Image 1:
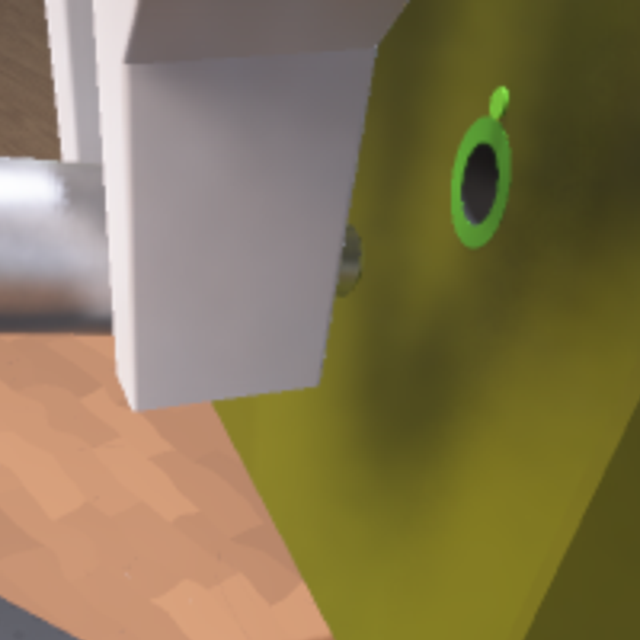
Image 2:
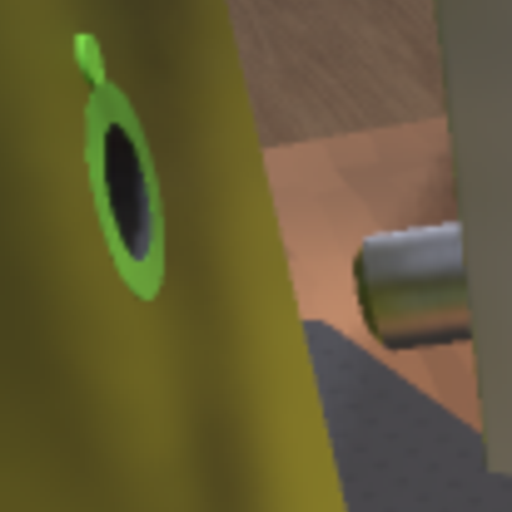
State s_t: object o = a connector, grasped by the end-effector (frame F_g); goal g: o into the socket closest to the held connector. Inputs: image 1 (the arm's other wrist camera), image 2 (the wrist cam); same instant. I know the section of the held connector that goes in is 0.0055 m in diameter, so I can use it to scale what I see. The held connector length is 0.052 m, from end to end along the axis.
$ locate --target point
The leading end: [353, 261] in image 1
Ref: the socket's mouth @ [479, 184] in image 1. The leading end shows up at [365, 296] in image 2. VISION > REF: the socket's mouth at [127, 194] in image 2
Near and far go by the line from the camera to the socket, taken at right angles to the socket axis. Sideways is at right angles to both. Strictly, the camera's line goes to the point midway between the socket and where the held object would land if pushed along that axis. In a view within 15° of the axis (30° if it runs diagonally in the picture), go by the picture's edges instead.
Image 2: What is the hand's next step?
Tilt the connector's back end 7° down in the image, pivoting on its leading end. Shift the connector 4.7 mm up in the image and 2.6 mm towards the camera. Then guide it straight in.
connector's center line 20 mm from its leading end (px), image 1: [133, 254]
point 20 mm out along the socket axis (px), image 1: [259, 197]
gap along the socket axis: 10.9 mm
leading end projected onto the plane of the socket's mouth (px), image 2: [163, 298]
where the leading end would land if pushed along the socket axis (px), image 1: [463, 252]
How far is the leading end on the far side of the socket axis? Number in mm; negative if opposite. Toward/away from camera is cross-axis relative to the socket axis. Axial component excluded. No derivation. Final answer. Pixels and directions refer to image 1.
1.8
